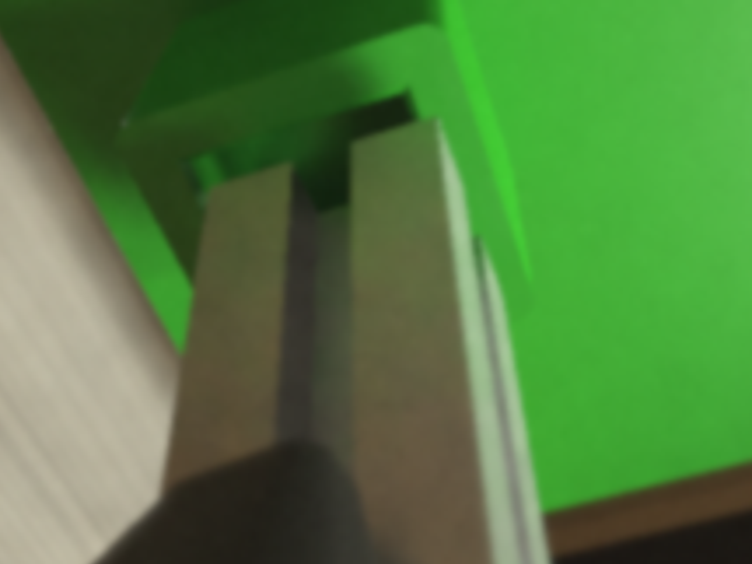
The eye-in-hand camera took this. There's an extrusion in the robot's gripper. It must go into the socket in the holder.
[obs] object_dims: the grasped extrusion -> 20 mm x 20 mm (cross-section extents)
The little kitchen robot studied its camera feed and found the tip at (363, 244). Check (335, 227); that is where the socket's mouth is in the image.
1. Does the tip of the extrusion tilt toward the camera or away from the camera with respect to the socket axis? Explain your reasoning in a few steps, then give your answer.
Tip at (363, 244)
30 mm back along its center line: (369, 509)
If it were straight, that would be at (345, 469)
The difference has a component of 40.7 px away from the camera
At about 11.3 px/mm, that's 40.7 / 11.3 = 3.6 mm
Its rear end leans asin(3.6 / 30) = 7° that way, so its tip points toward the camera
Answer: toward

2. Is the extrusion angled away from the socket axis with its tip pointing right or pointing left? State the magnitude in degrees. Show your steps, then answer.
Tip at (363, 244)
30 mm back along its center line: (369, 509)
If it were straight, that would be at (345, 469)
The difference has a component of 29.0 px right
At about 15.08 px/mm, that's 29.0 / 15.08 = 1.9 mm
Its rear end leans asin(1.9 / 30) = 4° that way, so its tip points left
Answer: left, 4°

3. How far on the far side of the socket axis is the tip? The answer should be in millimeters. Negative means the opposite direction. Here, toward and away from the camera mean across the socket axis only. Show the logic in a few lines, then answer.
Tip at (363, 244), socket at (335, 227)
Gap along the axis ≈ 5.4 mm
Pushed straight in, it lands at (365, 215)
Its miss has a component of 15.2 px toward the camera
Scale that way ≈ 9.57 px/mm
Offset = 15.2 / 9.57 = 1.6 mm
Answer: -1.6

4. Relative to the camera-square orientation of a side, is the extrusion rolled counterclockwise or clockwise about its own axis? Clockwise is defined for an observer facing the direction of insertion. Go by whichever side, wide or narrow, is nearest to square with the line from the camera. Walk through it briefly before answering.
Across its tip, its midline runs from (258, 275) to (471, 211)
Square to the camera, that would run from (249, 246) to (475, 242)
So it's rolled about 19° counterclockwise
Answer: counterclockwise

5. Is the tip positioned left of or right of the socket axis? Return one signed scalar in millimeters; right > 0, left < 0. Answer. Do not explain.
2.6

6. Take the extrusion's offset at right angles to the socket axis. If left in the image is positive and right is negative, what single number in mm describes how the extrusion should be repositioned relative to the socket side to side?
+2.6 mm
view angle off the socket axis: 29°
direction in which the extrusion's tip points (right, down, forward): [-0.06, -0.66, 0.75]
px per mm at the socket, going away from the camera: 9.5
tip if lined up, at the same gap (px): (332, 256)
